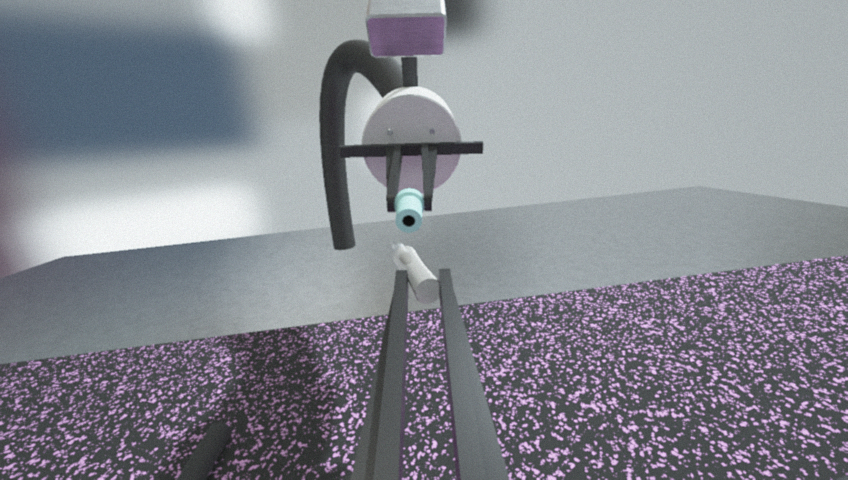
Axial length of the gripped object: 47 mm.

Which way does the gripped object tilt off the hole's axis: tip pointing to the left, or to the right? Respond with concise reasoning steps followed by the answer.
Tip at (396, 244)
30 mm back along its center line: (414, 270)
If it were straight, that would be at (392, 282)
The difference has a component of 21.1 px to the right
At about 2.48 px/mm, that's 21.1 / 2.48 = 8.5 mm
Its rear end leans asin(8.5 / 30) = 16° that way, so its tip points to the left
So: left

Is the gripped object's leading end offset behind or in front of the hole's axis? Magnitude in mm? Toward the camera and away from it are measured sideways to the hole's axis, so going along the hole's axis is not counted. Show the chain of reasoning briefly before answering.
Tip at (396, 244), hole at (408, 221)
Gap along the axis ≈ 7.1 mm
Pushed straight in, it lands at (397, 237)
Its miss has a component of 17.4 px away from the viewer
Scale that way ≈ 1.79 px/mm
Offset = 17.4 / 1.79 = 9.7 mm
So: behind, 9.7 mm

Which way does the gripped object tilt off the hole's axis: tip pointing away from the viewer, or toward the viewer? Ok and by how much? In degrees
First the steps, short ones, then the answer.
Tip at (396, 244)
30 mm back along its center line: (414, 270)
If it were straight, that would be at (392, 282)
The difference has a component of 10.6 px toward the viewer
At about 2.02 px/mm, that's 10.6 / 2.02 = 5.2 mm
Its rear end leans asin(5.2 / 30) = 10° that way, so its tip points away from the viewer
So: away, 10°

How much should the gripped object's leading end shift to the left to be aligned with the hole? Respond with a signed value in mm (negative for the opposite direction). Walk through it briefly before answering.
Tip at (396, 244), hole at (408, 221)
Gap along the axis ≈ 7.1 mm
Pushed straight in, it lands at (397, 237)
Its miss has a component of 10.3 px to the left
Scale that way ≈ 2.03 px/mm
Offset = 10.3 / 2.03 = 5.1 mm
So: -5.1
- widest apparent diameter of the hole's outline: 12 px
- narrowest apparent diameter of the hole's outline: 11 px
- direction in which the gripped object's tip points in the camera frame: [-0.32, -0.34, 0.89]
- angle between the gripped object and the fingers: 19°
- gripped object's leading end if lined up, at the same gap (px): (408, 227)
